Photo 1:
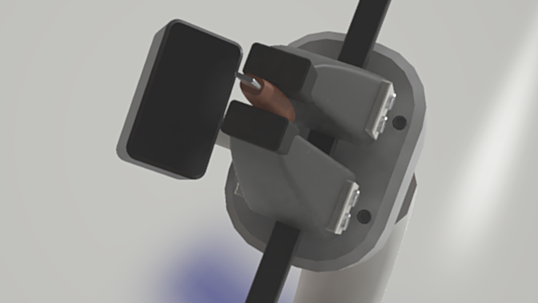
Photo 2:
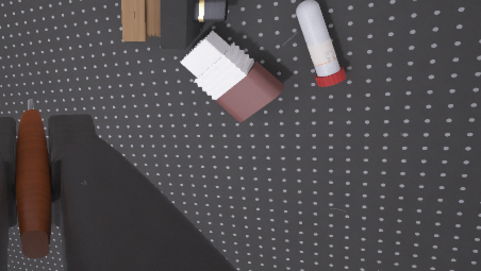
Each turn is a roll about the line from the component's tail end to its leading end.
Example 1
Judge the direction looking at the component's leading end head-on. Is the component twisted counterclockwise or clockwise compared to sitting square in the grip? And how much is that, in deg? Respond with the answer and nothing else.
Clockwise, 4 degrees
